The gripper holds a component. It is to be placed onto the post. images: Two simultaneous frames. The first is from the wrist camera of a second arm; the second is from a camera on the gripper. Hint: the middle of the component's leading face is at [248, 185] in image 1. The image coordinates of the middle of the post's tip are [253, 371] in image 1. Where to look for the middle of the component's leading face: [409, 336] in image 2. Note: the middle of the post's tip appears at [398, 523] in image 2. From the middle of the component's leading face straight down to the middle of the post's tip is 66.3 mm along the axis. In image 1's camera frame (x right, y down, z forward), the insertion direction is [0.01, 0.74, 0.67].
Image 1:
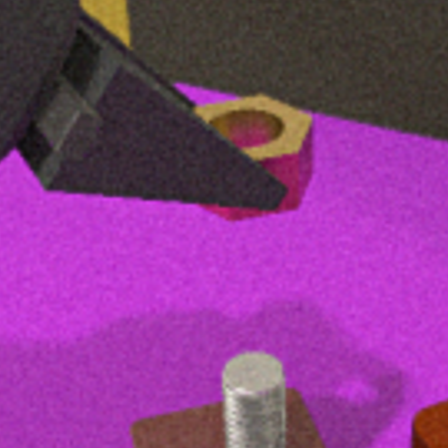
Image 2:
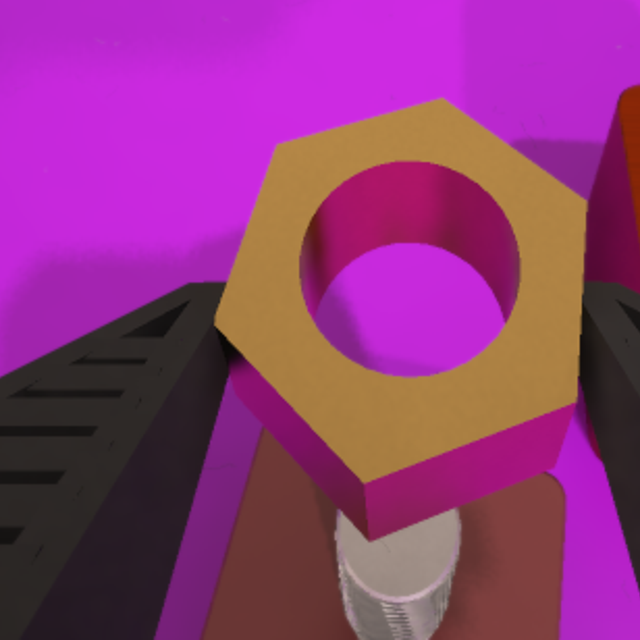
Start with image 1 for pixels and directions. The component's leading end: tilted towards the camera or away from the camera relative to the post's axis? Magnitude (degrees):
1.0 deg towards

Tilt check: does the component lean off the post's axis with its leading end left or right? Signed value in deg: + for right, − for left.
0.8
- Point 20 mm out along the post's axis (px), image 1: [251, 320]
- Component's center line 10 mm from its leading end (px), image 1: [246, 152]
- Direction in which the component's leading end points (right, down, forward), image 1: [0.03, 0.75, 0.66]
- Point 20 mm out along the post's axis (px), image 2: [400, 480]
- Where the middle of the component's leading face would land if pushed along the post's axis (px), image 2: [398, 521]
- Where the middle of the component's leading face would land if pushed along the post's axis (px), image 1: [254, 371]

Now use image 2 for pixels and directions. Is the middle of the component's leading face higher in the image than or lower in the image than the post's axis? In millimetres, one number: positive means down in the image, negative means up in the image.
-0.2
